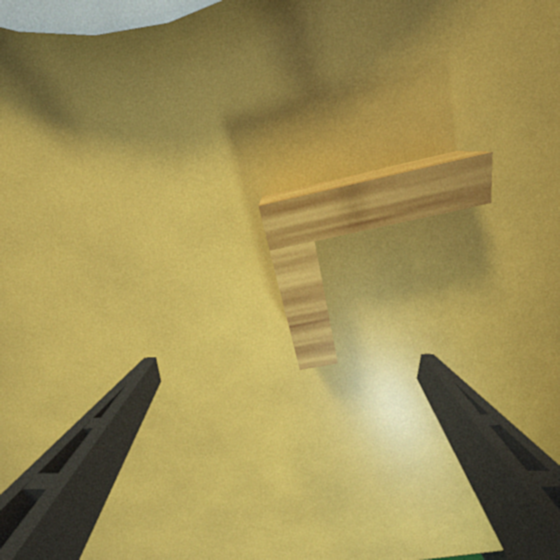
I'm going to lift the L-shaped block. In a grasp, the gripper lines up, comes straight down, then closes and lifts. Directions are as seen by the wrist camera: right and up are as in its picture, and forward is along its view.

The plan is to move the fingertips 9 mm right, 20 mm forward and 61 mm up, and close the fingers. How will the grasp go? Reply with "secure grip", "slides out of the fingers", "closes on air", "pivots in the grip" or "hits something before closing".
hits something before closing

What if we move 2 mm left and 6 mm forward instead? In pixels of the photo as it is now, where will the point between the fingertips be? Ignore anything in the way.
(281, 362)

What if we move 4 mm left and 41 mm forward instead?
(276, 340)

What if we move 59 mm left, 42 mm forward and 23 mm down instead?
(145, 393)

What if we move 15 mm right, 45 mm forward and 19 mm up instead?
(320, 296)
